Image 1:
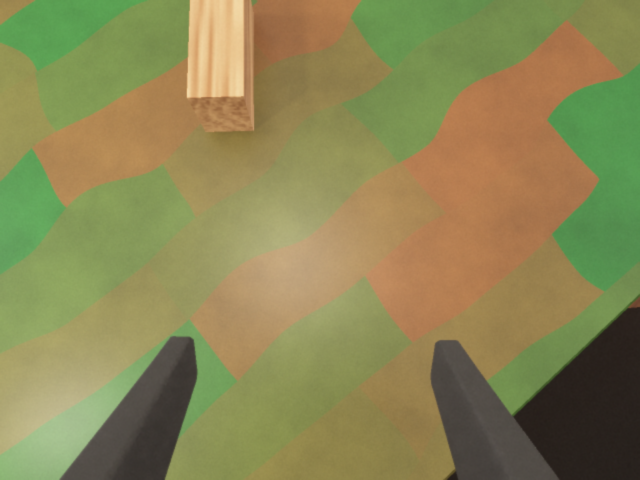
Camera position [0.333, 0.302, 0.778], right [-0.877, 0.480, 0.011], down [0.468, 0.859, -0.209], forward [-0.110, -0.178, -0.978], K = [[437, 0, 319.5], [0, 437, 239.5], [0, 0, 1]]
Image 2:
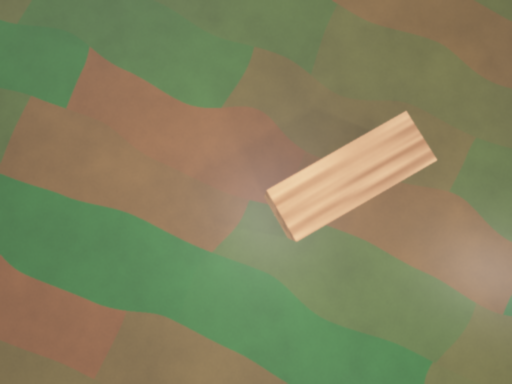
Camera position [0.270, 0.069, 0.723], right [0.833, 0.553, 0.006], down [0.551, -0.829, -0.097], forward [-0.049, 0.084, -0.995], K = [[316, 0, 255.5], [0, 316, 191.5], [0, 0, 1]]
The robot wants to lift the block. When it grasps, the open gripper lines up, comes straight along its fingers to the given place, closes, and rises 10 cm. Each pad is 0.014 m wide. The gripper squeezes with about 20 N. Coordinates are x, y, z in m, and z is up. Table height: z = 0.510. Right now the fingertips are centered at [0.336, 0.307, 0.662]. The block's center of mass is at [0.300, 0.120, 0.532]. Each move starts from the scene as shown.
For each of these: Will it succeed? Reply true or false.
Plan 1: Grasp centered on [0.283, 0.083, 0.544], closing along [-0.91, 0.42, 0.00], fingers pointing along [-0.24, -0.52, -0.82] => true
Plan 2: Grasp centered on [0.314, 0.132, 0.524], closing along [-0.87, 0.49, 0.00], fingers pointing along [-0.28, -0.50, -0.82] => true
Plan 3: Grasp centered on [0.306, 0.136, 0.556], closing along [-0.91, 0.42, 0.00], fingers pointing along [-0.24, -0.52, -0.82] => false
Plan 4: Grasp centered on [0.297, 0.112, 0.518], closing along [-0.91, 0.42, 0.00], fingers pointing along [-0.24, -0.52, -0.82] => true
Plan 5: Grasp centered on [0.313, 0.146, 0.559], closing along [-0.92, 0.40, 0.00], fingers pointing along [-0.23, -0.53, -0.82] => false
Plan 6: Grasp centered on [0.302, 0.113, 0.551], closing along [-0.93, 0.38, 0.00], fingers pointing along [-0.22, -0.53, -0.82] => true
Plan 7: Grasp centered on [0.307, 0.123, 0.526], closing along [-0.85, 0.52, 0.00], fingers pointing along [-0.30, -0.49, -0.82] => true
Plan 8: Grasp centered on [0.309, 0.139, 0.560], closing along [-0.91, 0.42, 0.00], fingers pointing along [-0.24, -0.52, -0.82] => false
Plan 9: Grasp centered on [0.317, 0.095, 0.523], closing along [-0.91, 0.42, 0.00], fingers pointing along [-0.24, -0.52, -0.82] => false
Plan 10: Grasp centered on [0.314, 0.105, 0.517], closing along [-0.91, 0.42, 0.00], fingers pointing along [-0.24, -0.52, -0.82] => false
